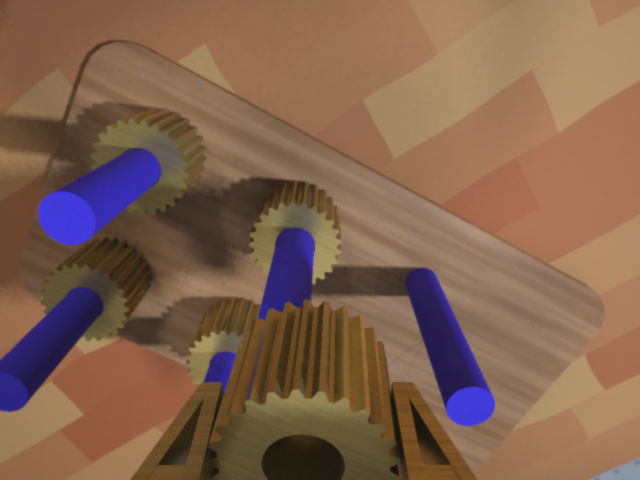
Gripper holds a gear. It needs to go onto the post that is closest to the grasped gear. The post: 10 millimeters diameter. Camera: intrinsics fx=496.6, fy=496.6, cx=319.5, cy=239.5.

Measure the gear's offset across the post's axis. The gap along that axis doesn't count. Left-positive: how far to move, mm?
5.5 mm
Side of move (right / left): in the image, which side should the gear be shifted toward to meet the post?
Left
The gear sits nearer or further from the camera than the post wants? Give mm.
Nearer, 1.5 mm.
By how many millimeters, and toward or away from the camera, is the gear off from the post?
1.5 mm toward the camera.
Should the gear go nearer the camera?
No
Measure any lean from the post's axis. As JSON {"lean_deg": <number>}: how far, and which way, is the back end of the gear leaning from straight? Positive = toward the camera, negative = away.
{"lean_deg": -2}
